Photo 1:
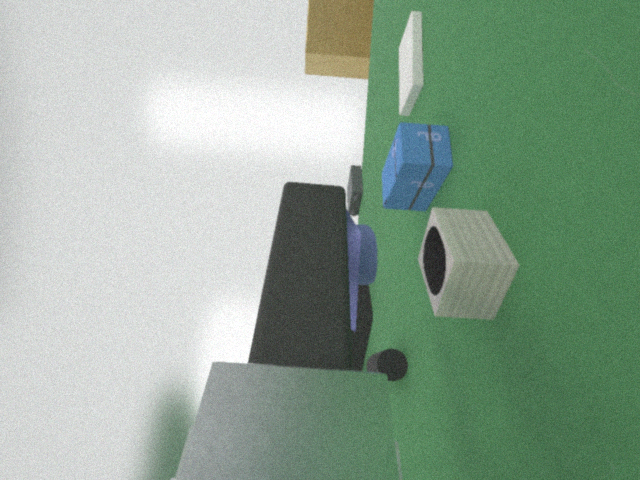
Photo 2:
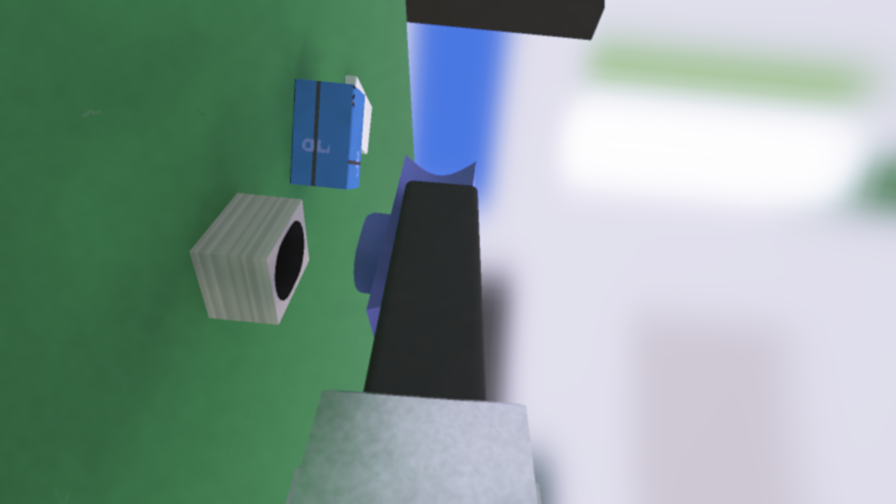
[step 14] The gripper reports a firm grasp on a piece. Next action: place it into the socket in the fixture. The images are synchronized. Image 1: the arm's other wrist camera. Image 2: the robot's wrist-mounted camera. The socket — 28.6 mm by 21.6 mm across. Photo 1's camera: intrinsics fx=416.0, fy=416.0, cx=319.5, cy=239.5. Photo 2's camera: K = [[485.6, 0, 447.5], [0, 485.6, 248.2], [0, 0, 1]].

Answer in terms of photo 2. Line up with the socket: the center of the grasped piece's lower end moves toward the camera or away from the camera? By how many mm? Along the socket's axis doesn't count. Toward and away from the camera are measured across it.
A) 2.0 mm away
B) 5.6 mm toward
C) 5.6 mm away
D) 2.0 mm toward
D
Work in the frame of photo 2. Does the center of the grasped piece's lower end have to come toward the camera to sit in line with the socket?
yes
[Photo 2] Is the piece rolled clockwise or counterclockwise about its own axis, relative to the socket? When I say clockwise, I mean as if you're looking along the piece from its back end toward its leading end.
counterclockwise
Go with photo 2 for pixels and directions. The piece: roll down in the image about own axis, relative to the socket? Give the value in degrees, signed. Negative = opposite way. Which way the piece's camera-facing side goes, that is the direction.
19.1
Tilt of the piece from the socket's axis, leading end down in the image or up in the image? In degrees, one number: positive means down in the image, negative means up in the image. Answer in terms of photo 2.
-0.9
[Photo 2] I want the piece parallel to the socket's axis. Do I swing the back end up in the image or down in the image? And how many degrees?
up, 0.9°
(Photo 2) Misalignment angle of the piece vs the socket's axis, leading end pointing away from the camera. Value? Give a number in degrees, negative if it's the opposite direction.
4.1
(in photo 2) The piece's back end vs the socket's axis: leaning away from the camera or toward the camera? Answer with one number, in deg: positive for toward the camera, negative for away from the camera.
4.1
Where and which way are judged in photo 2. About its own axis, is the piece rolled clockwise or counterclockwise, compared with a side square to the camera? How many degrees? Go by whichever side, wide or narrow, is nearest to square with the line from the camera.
clockwise, 32.9°
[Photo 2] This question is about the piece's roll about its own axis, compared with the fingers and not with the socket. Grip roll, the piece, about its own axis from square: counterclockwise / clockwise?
counterclockwise
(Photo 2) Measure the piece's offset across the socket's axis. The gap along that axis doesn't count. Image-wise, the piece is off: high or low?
High
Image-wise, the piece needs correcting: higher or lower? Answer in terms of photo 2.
Lower
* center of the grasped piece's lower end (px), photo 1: [370, 253]
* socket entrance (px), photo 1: [433, 259]
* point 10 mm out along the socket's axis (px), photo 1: [407, 258]
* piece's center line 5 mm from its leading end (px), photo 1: [357, 253]
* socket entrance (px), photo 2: [290, 259]
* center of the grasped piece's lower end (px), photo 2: [364, 251]
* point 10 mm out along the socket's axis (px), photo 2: [321, 262]
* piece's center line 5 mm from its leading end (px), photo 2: [379, 253]
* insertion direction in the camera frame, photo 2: [-1.00, -0.10, 0.00]
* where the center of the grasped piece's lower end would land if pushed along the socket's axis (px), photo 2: [294, 244]
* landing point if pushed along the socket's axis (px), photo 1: [429, 257]
